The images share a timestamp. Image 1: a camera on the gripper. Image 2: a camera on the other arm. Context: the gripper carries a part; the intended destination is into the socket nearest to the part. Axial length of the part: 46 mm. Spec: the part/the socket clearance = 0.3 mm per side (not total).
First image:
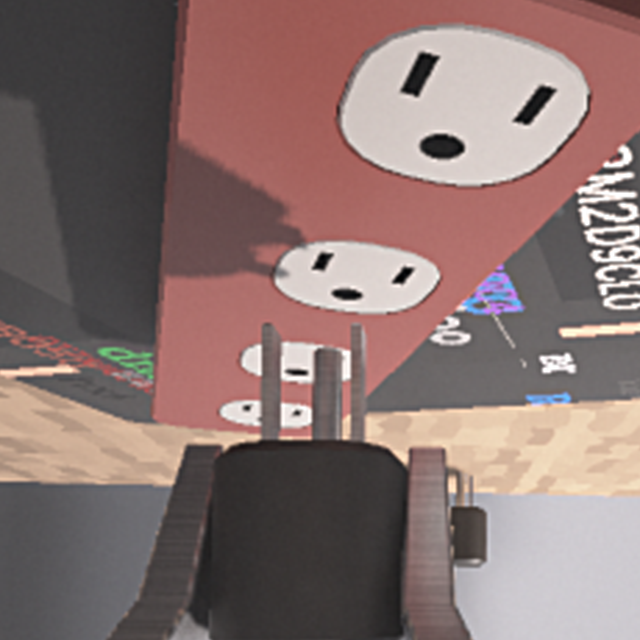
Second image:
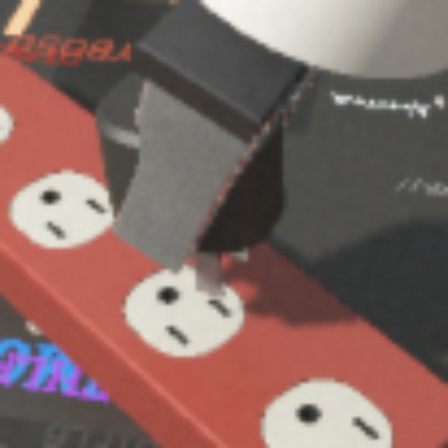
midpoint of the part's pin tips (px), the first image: [321, 339]
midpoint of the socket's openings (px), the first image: [355, 281]
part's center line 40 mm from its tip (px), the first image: [318, 602]
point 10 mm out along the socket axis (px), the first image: [353, 341]
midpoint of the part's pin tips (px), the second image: [203, 268]
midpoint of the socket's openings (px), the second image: [184, 309]
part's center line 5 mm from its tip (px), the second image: [202, 252]
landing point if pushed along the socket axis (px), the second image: [205, 300]
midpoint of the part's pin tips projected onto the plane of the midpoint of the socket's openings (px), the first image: [324, 273]

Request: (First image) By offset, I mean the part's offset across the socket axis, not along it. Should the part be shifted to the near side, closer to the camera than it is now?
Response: No

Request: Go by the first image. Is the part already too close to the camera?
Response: Yes

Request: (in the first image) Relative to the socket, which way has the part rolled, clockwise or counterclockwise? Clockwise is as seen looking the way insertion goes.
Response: counterclockwise

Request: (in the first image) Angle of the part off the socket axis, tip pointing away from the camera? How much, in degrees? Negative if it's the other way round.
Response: -1.8

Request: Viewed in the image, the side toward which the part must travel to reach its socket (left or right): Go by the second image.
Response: Left

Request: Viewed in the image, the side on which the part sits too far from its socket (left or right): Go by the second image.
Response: Right
